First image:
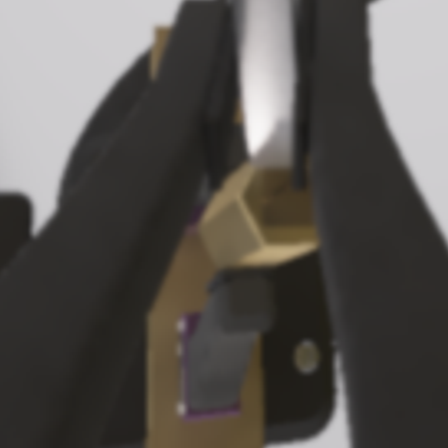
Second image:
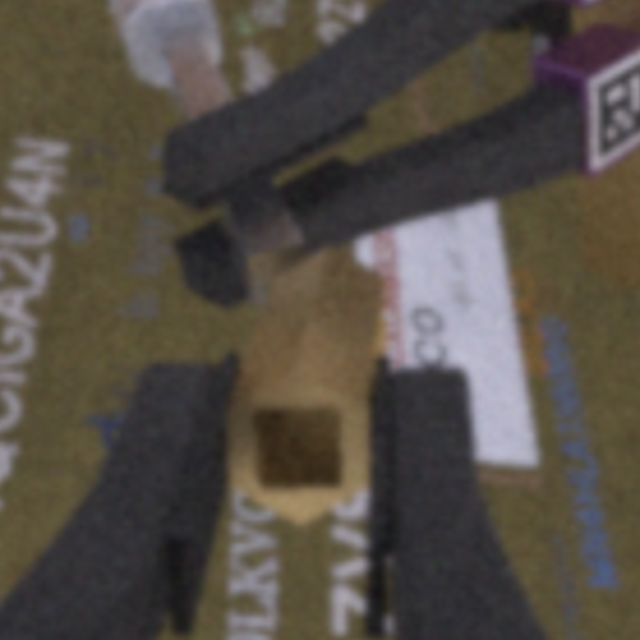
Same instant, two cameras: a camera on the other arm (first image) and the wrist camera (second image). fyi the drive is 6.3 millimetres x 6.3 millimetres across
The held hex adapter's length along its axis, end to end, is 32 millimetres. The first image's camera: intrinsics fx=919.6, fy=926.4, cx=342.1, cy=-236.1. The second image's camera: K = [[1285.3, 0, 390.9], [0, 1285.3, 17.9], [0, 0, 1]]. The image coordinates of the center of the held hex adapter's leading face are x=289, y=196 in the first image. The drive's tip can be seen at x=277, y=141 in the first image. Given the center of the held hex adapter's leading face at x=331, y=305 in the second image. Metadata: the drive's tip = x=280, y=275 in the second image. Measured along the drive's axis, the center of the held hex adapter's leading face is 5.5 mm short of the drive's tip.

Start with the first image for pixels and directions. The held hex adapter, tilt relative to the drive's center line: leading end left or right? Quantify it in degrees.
14° right

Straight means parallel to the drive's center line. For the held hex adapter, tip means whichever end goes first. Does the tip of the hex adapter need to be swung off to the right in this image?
No.

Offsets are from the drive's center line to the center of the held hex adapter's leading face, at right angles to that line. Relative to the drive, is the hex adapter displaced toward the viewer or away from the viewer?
Toward the viewer

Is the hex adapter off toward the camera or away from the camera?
toward the camera

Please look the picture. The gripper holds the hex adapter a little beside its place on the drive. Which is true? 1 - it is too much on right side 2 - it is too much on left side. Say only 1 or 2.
1

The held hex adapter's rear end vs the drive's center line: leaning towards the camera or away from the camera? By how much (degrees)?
21° away

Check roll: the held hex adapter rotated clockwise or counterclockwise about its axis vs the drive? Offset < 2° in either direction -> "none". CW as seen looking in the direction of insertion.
clockwise

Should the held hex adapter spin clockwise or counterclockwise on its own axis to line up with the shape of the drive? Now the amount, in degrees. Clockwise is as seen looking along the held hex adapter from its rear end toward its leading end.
5° counterclockwise
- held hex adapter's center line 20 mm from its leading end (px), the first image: x=256, y=217
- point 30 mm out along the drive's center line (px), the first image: x=287, y=255
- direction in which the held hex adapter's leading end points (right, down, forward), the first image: [0.28, -0.52, -0.81]
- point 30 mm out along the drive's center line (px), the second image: x=364, y=462
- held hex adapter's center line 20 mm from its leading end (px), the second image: x=313, y=384
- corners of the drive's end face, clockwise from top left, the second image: x=247, y=257, x=306, y=242, x=312, y=292, x=254, y=307
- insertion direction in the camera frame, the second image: [-0.31, -0.35, 0.88]
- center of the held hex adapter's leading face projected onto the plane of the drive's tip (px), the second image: x=317, y=277
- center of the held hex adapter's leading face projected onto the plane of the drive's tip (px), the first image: x=287, y=173
